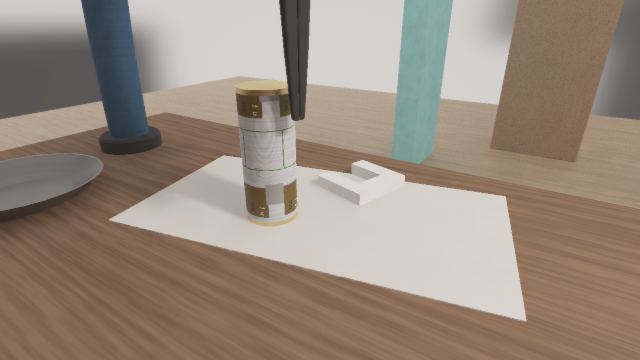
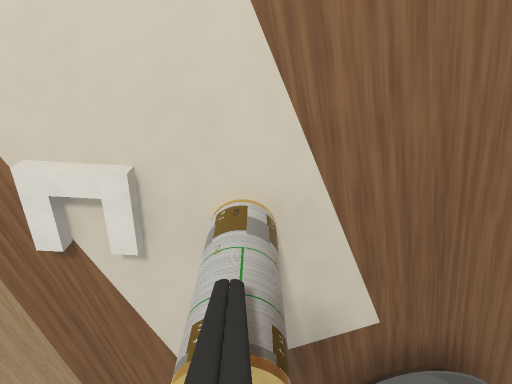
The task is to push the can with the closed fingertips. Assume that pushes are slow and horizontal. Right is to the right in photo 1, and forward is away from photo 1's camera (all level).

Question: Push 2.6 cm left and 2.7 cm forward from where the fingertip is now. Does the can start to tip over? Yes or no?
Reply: Yes
